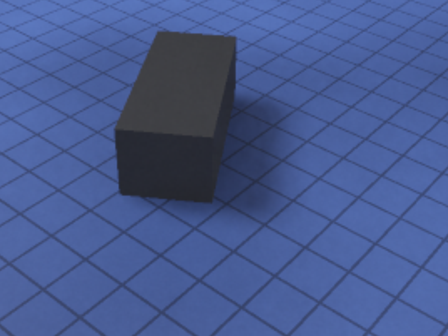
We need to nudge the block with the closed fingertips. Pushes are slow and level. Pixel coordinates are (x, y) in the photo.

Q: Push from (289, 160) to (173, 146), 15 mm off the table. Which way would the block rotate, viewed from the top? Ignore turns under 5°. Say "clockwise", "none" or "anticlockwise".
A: clockwise
